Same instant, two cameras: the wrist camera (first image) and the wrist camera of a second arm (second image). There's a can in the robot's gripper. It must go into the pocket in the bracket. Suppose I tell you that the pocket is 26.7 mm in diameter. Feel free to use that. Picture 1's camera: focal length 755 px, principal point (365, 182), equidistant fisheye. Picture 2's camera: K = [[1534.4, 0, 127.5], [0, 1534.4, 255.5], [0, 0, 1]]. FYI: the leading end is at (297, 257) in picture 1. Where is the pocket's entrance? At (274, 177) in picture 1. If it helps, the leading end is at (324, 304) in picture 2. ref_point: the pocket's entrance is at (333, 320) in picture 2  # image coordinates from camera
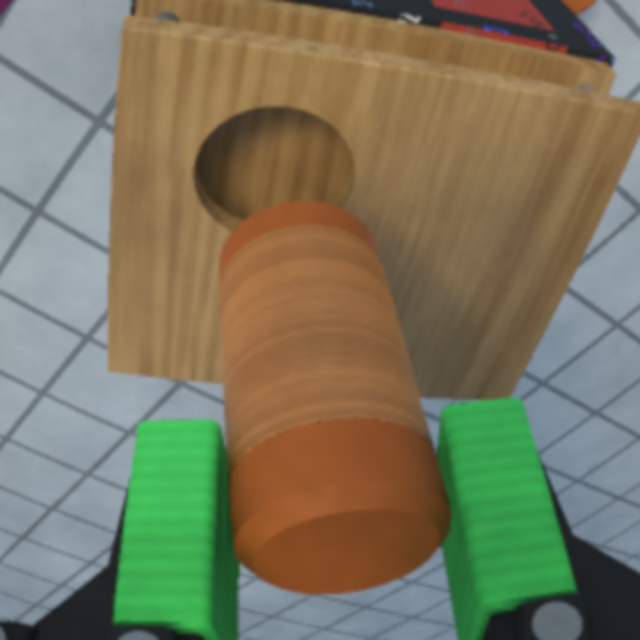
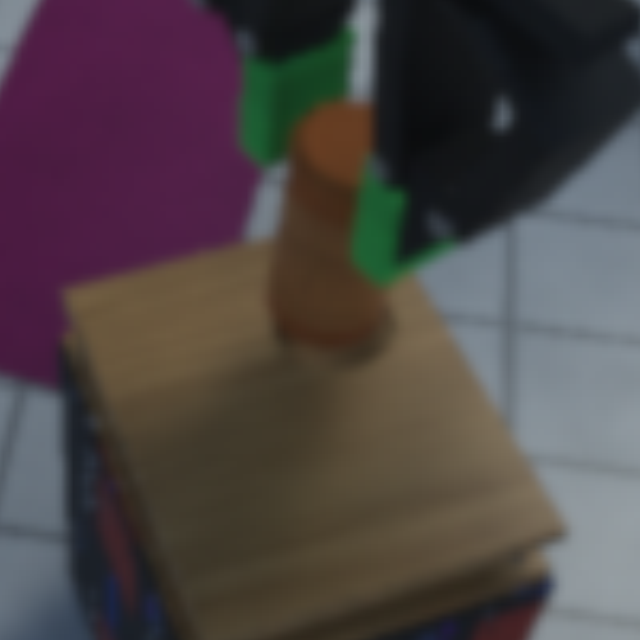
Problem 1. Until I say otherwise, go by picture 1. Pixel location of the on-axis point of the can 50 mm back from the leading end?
(346, 549)
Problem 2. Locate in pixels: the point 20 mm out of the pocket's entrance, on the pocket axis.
(277, 256)
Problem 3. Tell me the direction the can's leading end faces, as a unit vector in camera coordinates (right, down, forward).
[-0.17, -0.57, 0.81]
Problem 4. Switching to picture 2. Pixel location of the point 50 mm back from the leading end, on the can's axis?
(359, 145)
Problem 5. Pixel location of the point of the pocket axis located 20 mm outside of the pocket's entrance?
(343, 261)
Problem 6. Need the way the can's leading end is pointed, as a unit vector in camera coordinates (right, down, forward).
[-0.02, 0.60, 0.80]
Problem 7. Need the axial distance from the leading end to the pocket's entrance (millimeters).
13.1 mm
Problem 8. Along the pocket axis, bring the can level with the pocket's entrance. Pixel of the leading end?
(317, 342)
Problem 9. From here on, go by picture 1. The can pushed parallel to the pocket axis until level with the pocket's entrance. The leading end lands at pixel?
(294, 207)
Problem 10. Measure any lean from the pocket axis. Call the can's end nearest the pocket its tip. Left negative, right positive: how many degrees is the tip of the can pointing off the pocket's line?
-3°
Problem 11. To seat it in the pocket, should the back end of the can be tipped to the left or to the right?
left
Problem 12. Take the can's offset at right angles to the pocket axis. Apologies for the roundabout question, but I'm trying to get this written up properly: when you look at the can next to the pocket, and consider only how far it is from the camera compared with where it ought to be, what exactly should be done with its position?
Move it closer to the camera
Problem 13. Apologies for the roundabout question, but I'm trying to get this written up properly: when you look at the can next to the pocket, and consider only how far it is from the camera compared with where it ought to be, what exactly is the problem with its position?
It's too far from the camera
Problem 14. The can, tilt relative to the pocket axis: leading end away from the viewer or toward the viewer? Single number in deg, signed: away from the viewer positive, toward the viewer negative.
-1
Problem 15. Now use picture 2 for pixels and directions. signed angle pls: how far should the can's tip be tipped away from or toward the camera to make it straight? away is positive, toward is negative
-3°
